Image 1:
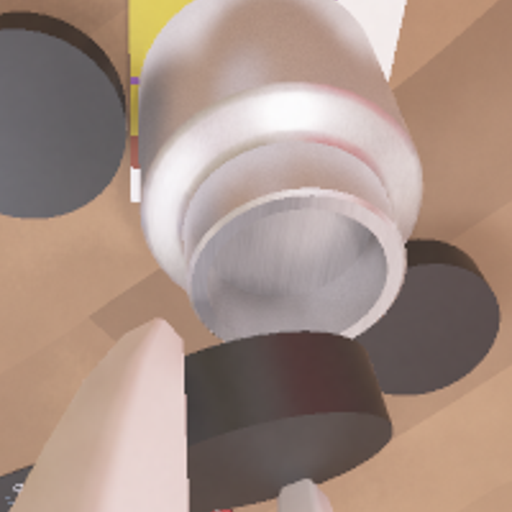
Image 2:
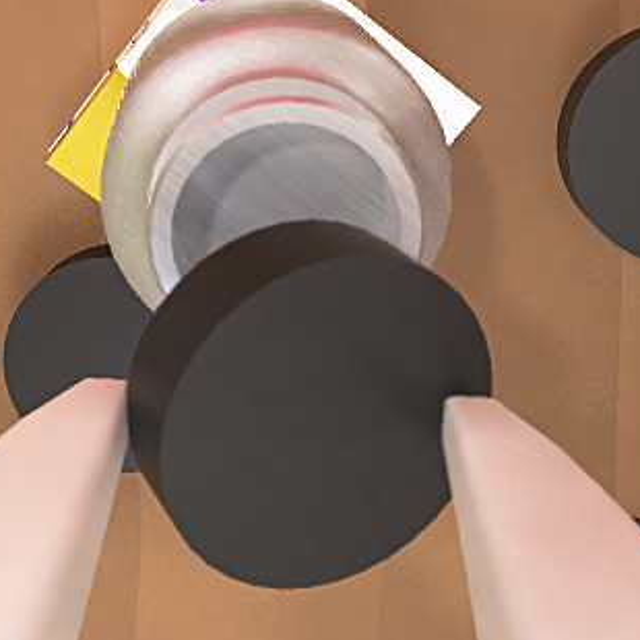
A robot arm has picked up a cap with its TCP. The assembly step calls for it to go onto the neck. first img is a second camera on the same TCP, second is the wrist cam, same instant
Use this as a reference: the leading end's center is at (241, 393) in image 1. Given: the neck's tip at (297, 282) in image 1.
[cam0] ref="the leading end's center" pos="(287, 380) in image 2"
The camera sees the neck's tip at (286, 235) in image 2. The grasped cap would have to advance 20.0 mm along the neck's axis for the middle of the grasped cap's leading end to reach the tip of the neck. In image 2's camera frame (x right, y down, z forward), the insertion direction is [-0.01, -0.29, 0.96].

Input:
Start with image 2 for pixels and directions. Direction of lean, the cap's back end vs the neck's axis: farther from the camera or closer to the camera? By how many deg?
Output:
farther, 7 degrees
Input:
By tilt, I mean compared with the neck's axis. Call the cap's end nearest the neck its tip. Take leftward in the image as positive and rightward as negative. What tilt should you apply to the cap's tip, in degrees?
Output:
-20°
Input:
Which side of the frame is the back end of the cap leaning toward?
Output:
Right
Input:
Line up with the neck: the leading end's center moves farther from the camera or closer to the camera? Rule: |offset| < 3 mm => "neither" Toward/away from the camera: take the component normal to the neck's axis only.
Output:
closer
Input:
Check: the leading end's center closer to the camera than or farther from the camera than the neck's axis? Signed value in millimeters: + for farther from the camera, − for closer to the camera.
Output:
13.3
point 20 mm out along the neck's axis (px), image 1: (314, 362)
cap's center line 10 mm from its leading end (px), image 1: (255, 447)
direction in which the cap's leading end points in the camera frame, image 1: [-0.23, -0.87, 0.43]
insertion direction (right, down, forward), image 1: [-0.09, -0.70, 0.71]
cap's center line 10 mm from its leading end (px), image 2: (321, 415)
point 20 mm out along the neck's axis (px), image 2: (297, 281)
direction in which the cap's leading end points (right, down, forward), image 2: [-0.36, -0.32, 0.88]
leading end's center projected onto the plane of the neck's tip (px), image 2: (277, 324)
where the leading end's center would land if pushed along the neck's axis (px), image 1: (231, 313)
